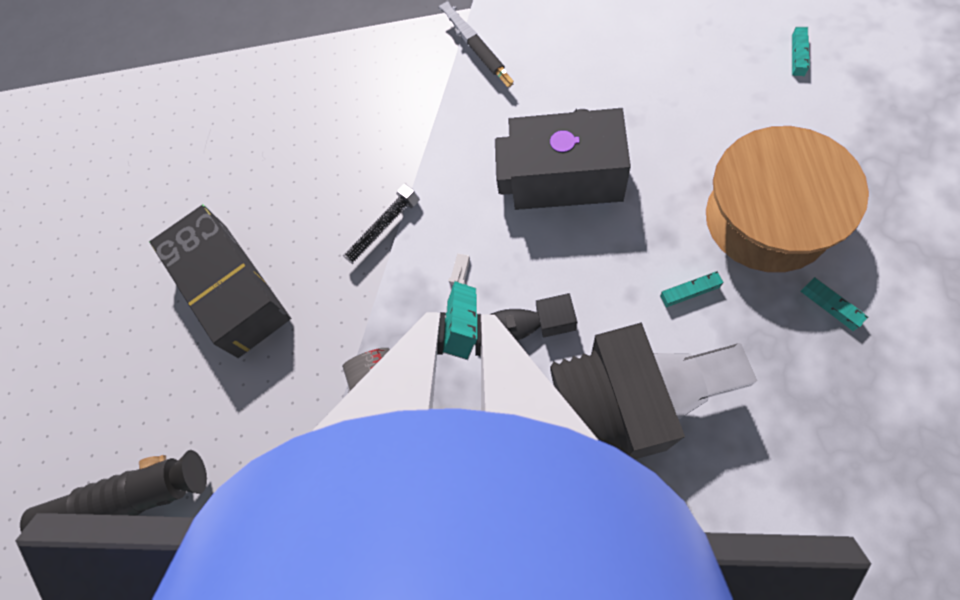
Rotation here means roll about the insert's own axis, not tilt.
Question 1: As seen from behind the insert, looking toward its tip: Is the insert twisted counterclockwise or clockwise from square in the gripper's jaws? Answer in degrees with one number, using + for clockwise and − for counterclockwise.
+17
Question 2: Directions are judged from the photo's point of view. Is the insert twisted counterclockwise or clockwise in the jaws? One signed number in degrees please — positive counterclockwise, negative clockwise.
-17
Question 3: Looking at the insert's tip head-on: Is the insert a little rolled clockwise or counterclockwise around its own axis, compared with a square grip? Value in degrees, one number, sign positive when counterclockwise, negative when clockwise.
+17
